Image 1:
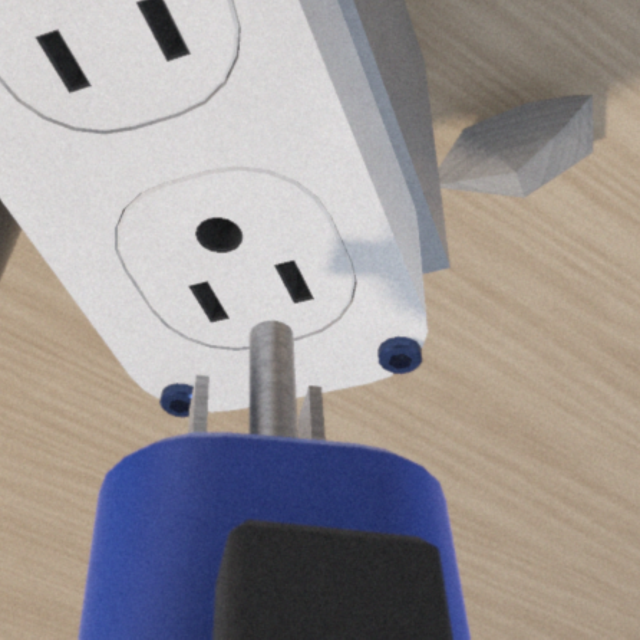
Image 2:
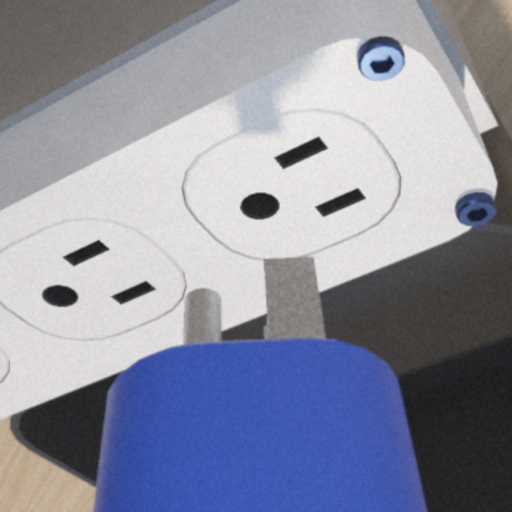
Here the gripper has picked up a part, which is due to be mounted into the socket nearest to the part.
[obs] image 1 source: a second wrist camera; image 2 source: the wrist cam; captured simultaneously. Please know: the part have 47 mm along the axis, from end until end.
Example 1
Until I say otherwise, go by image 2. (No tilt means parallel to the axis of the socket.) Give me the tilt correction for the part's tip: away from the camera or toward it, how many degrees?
Toward the camera, 5°
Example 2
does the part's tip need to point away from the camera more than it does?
no
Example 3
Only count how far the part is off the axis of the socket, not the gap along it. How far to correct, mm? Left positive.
-7.1 mm
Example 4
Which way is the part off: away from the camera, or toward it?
toward
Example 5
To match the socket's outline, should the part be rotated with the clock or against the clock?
against
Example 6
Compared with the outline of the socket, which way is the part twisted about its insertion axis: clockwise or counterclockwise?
It's twisted clockwise.
